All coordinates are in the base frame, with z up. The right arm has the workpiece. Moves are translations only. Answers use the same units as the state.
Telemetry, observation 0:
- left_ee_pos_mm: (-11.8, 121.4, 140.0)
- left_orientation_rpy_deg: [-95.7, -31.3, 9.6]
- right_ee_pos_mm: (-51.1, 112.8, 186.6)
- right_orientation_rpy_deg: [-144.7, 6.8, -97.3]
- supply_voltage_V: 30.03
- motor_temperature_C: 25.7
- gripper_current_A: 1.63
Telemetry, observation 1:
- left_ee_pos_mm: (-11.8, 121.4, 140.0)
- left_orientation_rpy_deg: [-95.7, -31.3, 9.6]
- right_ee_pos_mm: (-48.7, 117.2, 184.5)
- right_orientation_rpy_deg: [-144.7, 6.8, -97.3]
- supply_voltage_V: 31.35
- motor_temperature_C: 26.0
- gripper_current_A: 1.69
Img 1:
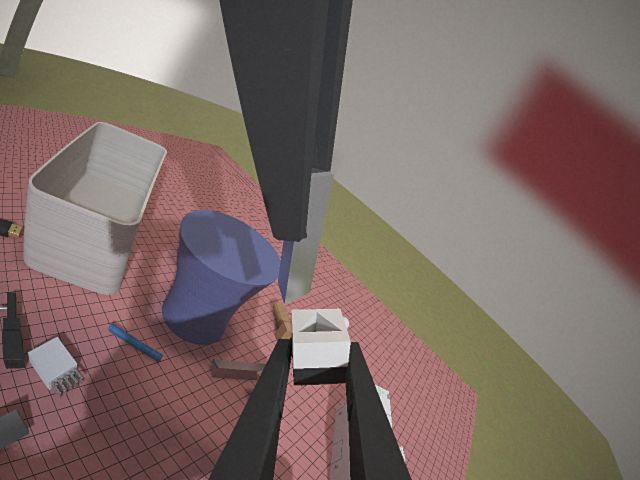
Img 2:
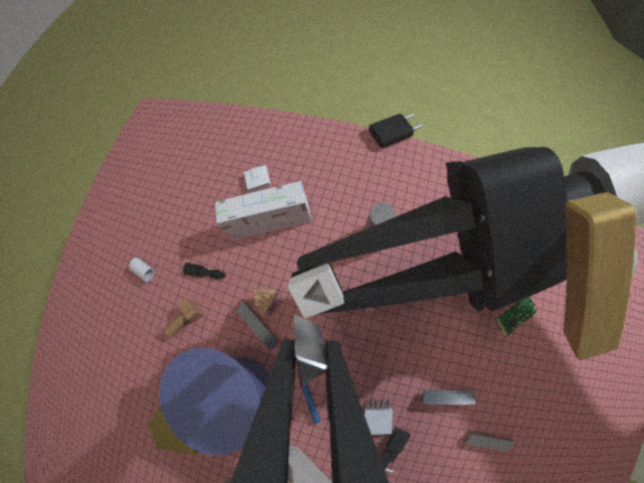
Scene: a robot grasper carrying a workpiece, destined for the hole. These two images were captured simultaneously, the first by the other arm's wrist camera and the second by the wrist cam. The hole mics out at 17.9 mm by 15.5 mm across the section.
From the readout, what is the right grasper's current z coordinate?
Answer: 184.5 mm
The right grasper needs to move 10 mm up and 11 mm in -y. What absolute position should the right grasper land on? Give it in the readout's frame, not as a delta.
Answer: (-48.7, 106.2, 194.5)
